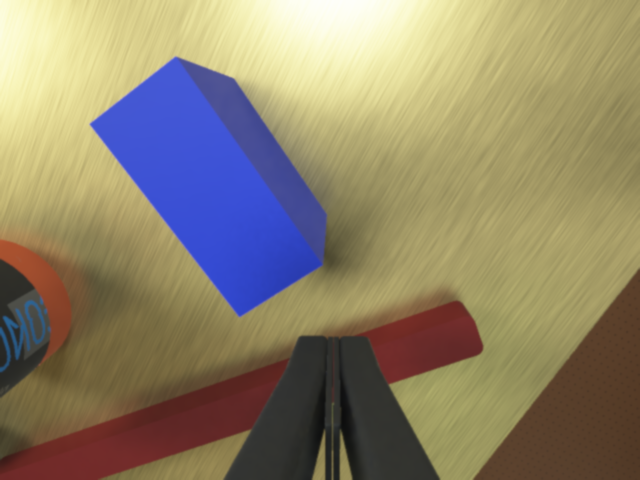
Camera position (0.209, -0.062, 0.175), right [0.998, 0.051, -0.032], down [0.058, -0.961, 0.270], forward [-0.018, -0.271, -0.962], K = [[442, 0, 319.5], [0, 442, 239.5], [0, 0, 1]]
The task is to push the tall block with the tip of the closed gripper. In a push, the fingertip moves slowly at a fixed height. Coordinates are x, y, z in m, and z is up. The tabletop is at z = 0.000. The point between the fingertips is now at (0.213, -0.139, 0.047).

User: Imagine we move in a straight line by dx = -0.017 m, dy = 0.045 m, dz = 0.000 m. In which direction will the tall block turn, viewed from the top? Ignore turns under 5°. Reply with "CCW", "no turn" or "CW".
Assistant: CCW
